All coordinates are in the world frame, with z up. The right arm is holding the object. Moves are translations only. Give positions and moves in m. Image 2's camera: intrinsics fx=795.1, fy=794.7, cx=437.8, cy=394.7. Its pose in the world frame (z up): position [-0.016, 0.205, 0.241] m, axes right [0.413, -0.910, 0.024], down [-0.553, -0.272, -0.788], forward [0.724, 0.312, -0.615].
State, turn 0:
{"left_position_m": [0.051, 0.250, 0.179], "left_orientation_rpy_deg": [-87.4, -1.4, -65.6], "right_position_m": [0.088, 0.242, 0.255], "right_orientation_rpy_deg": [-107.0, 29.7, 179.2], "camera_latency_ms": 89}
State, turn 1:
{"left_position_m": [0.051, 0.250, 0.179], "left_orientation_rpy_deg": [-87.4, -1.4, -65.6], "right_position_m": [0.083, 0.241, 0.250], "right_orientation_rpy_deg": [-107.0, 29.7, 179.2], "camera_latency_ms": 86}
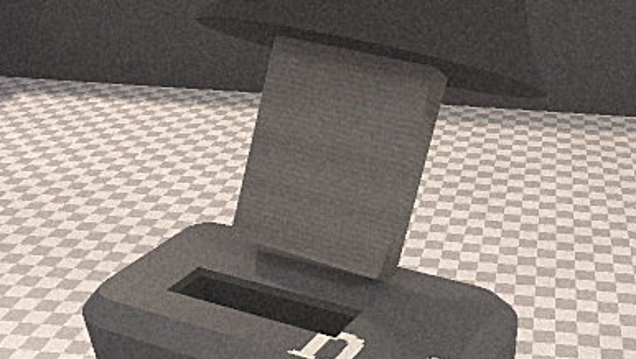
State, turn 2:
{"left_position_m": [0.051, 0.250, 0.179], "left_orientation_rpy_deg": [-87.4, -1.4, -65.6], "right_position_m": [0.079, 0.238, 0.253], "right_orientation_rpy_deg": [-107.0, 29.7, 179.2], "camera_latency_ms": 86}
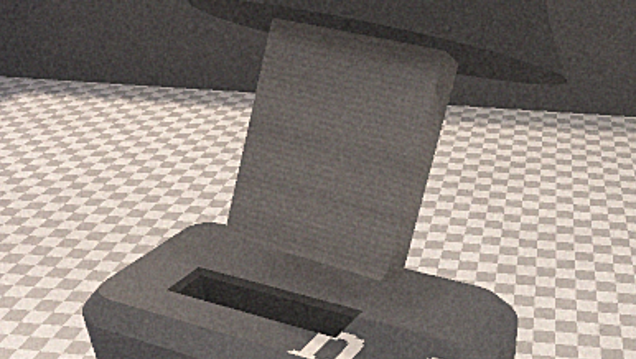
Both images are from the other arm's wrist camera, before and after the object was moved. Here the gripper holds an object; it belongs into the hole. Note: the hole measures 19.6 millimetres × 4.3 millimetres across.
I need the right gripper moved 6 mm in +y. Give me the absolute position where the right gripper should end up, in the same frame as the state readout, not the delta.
[0.079, 0.244, 0.253]
